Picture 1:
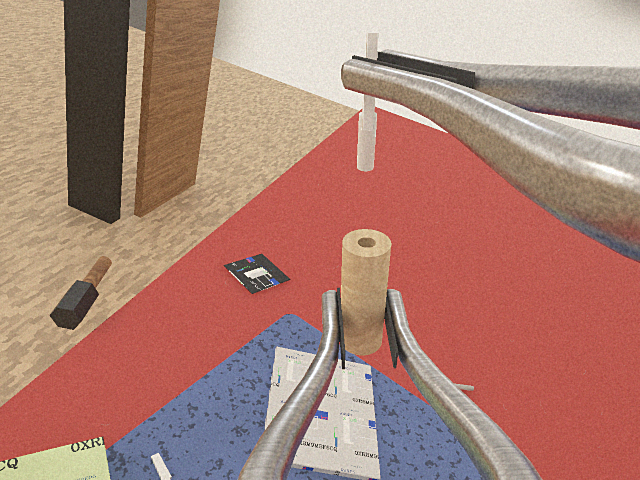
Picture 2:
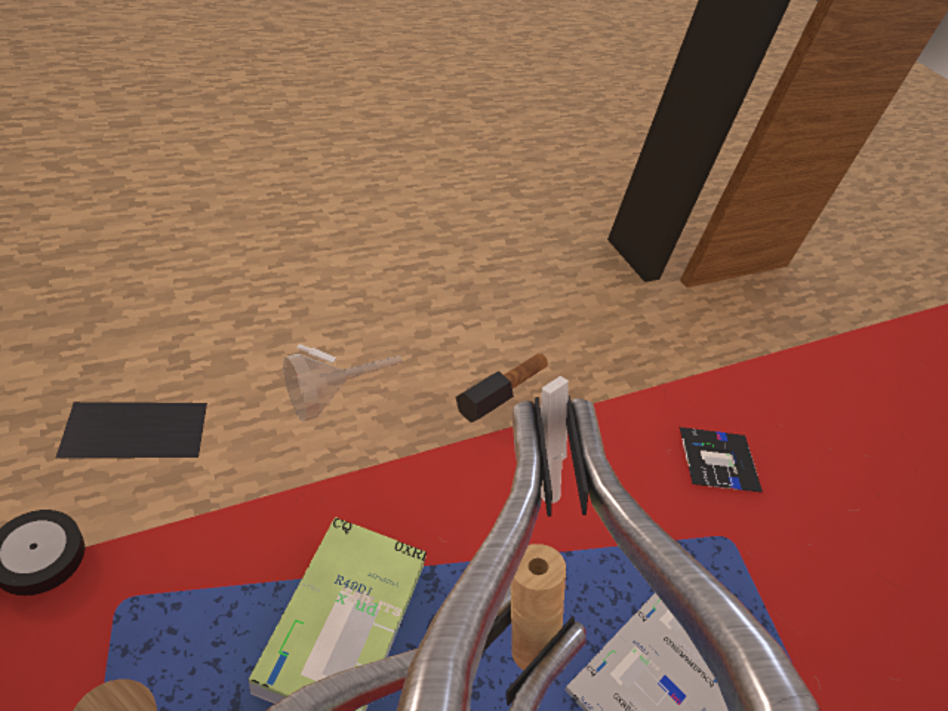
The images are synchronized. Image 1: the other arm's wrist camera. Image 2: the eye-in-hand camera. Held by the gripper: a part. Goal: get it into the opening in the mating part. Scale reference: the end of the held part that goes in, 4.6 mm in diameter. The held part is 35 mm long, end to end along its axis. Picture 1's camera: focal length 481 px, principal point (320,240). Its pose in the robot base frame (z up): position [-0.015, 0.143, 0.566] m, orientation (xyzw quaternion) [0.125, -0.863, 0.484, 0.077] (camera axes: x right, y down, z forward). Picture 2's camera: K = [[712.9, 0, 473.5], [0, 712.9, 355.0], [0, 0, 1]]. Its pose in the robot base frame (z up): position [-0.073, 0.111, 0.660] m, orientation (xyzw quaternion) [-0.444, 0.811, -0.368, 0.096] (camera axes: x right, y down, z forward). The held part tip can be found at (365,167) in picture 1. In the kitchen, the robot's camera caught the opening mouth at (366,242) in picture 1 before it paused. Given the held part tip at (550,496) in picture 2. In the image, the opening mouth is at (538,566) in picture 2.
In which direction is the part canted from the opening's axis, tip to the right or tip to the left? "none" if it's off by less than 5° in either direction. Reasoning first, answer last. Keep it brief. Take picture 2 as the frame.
Tip at (550,496)
30 mm back along its center line: (554,402)
If it were straight, that would be at (554,402)
The difference has a component of 0.2 px to the right
At about 4.65 px/mm, that's 0.2 / 4.65 = 0.0 mm
Its tail end leans asin(0.0 / 30) = 0° that way
Answer: none

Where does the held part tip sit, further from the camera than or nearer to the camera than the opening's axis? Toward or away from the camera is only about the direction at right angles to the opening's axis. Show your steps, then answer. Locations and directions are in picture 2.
Picture 2: tip at (550,496), opening at (538,566)
Picture 1: tip at (365,167), opening at (366,242)
Let g be the gap along the axis, d the offset away from picture 2's camera, and s the offset to the right in picture 2
s ≈ 2.5 mm
In picture 2 it looks 16.4 mm out along the axis: 0.59 g + 0.8 d - 0.01 s = 16.4
In picture 1 it looks 20.3 mm out along the axis: 0.82 g + 0.4 d + 0.4 s = 20.3
Solving: g = 21.1 mm, d = 5.0 mm
Answer: Further

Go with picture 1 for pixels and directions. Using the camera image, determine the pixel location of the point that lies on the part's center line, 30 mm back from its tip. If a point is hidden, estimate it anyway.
(371,52)

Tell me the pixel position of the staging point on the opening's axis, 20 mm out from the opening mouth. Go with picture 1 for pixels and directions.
(370,180)

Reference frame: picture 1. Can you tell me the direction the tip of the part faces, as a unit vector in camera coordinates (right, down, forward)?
[0.00, 0.82, 0.57]

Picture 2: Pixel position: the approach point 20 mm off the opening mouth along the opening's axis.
(539,514)

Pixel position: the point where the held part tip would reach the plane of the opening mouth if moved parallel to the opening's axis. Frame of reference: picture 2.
(548,551)

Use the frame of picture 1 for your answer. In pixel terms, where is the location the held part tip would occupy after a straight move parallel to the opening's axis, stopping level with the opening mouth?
(361,232)
